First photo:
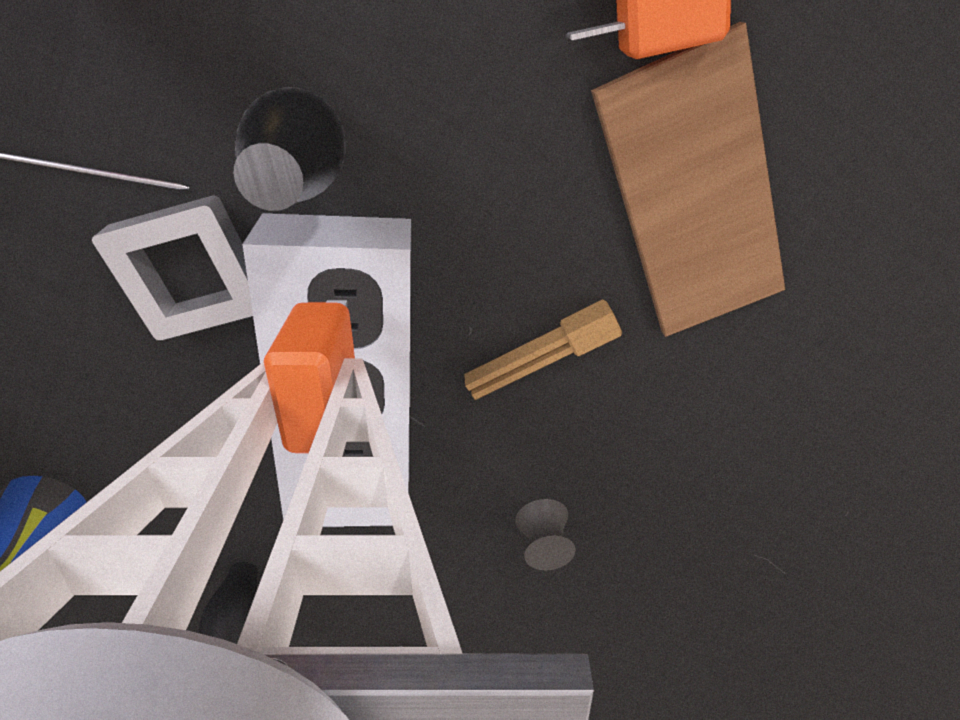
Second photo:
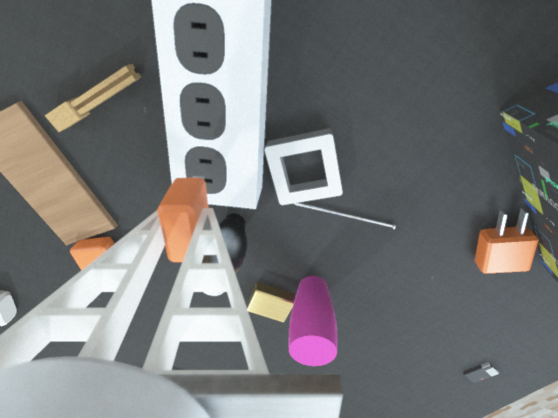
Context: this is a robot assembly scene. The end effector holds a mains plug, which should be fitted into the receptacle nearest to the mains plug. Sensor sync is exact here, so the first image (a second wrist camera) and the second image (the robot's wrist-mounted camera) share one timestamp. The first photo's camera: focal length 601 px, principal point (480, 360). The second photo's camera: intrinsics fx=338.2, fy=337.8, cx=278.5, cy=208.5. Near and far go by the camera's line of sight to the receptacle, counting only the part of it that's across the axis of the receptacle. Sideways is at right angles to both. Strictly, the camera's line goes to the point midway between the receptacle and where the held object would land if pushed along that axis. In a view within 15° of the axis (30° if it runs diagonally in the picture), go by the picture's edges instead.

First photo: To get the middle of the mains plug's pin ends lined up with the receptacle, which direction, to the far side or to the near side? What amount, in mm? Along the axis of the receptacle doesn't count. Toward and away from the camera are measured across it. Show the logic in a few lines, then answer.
The first photo: tip at (340, 320), receptacle at (345, 310)
The second photo: tip at (200, 187), receptacle at (205, 171)
Let g be the gap along the axis, d the offset away from the first photo's camera, and s the offset to the right in the first photo
s ≈ -1.2 mm
In the first photo it looks 3.4 mm out along the axis: 0.48 g + 0.88 d + 0.01 s = 3.4
In the second photo it looks 9.3 mm out along the axis: 0.51 g - 0.82 d + 0.26 s = 9.3
Solving: g = 13.4 mm, d = -3.4 mm
Answer: 3.4 mm to the far side
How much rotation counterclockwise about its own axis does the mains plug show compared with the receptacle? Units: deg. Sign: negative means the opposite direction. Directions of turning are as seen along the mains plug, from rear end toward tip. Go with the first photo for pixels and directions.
4
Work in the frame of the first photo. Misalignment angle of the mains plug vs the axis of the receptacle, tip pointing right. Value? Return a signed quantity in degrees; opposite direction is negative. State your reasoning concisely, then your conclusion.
Tip at (340, 320)
30 mm back along its center line: (318, 371)
If it were straight, that would be at (328, 372)
The difference has a component of 9.8 px left
At about 3.73 px/mm, that's 9.8 / 3.73 = 2.6 mm
Its rear end leans asin(2.6 / 30) = 5° that way, so its tip points right
Answer: 5
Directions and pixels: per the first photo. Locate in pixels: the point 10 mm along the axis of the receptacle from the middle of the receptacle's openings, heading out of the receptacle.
(342, 324)
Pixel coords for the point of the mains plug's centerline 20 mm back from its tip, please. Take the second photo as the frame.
(192, 205)
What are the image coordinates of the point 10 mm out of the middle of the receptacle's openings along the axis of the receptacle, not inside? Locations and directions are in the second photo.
(200, 178)
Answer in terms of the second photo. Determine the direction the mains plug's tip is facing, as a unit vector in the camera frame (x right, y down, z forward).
[0.00, -0.53, 0.85]
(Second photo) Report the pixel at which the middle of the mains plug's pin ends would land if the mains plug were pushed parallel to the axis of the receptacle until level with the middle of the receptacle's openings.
(206, 176)
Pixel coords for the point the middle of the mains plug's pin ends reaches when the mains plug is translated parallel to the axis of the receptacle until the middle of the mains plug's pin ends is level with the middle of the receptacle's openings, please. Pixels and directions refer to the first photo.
(344, 300)
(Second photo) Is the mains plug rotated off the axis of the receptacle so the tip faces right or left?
Left
